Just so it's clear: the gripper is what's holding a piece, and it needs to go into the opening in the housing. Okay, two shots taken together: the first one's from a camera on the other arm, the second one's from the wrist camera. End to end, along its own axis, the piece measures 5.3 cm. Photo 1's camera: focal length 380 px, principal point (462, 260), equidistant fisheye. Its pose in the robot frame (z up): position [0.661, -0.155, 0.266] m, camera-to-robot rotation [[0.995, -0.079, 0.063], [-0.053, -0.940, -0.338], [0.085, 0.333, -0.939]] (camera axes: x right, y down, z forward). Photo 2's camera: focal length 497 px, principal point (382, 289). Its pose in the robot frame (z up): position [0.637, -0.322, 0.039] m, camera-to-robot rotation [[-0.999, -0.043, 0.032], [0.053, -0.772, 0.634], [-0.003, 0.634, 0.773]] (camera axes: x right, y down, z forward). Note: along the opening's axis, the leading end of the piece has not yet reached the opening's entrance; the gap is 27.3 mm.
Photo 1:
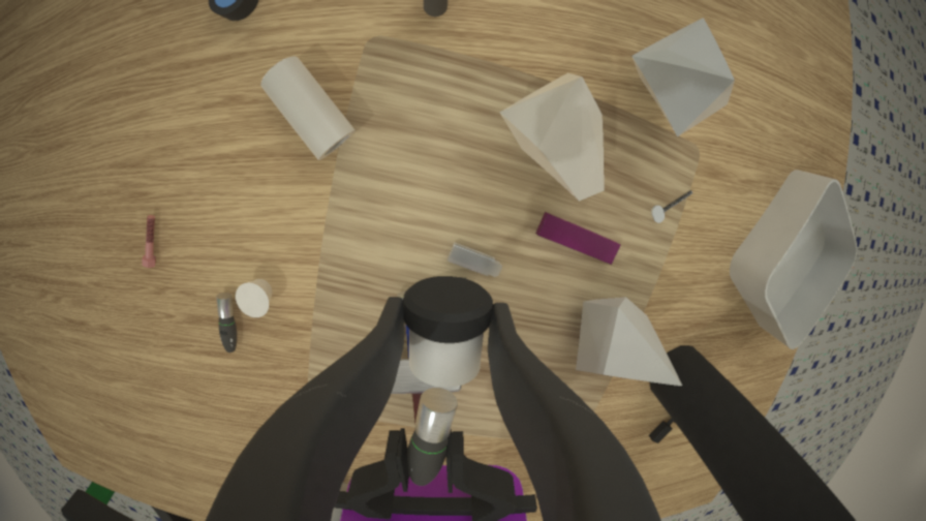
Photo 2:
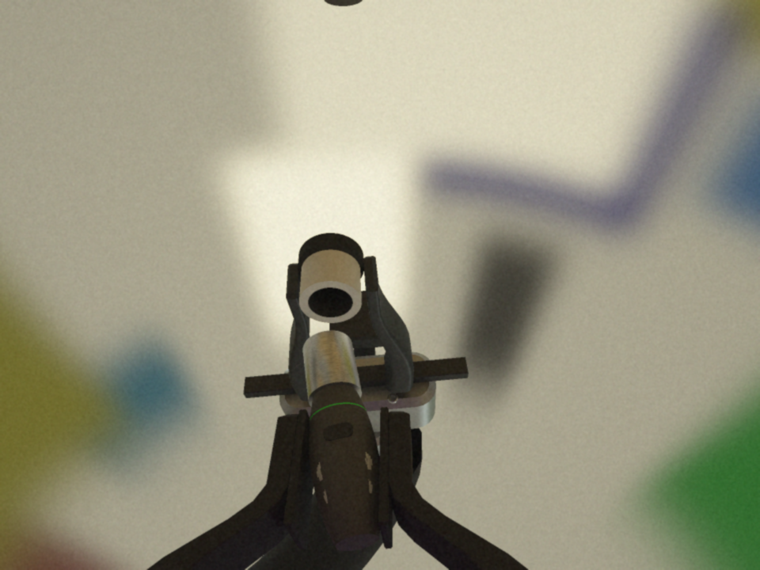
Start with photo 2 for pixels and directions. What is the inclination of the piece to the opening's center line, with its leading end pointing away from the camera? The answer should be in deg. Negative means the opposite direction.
1.0
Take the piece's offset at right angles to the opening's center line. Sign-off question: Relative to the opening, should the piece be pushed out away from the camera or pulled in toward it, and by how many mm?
Out away from the camera, 12.1 mm
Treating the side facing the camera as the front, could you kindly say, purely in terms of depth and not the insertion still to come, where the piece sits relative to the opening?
In front of it
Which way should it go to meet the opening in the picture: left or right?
Right
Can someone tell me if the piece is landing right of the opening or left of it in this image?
It's landing left of it.
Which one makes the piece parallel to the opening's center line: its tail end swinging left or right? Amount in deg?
left, 7.8°
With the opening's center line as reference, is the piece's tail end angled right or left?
right
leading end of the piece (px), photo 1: (439, 399)
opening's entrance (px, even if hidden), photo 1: (444, 363)
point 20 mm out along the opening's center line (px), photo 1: (442, 409)
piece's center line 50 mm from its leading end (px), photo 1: (421, 474)
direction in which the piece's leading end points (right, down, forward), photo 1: [0.20, -0.90, -0.38]
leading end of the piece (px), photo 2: (327, 345)
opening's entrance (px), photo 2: (330, 302)
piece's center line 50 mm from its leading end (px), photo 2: (355, 528)
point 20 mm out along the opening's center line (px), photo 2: (329, 350)
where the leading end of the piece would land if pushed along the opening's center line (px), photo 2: (328, 277)
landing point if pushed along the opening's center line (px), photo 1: (442, 340)
